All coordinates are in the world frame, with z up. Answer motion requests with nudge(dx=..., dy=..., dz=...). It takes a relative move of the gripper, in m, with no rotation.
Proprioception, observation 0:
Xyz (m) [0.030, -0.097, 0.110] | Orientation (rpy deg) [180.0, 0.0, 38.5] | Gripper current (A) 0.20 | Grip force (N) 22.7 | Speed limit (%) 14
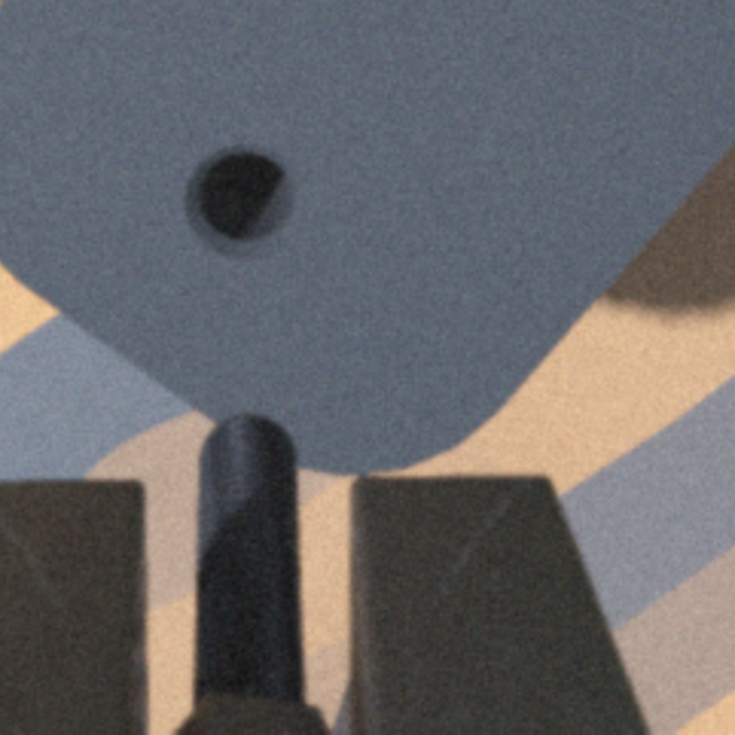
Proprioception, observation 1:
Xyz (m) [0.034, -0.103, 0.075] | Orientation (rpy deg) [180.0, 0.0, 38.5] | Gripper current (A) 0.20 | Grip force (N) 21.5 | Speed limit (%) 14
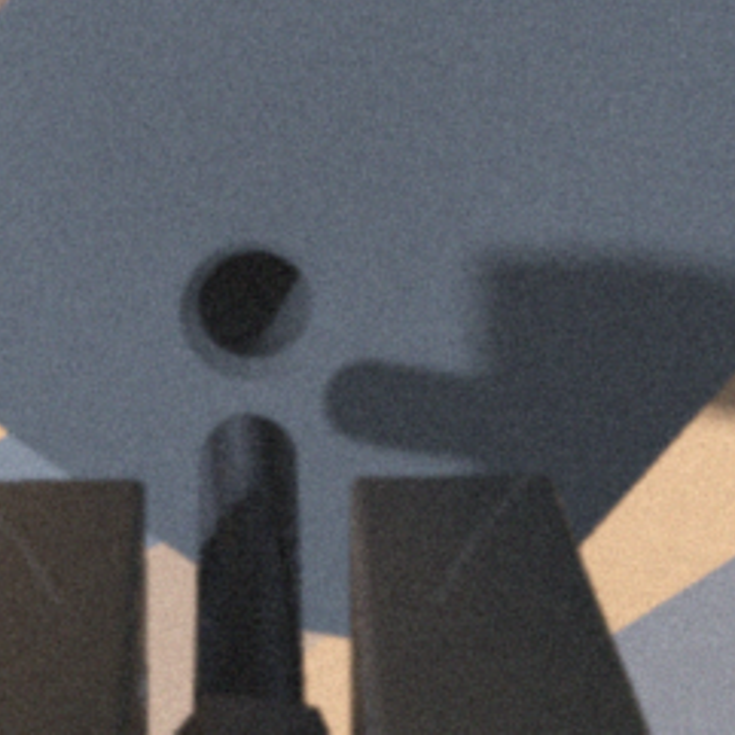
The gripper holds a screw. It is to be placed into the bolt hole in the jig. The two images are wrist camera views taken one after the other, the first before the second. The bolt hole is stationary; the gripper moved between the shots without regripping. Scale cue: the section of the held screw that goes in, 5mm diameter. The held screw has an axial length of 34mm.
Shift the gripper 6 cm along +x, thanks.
nudge(dx=0.060, dy=0.000, dz=0.000)
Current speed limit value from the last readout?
14%
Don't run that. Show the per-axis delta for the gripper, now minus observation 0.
[0.004, -0.006, -0.035]
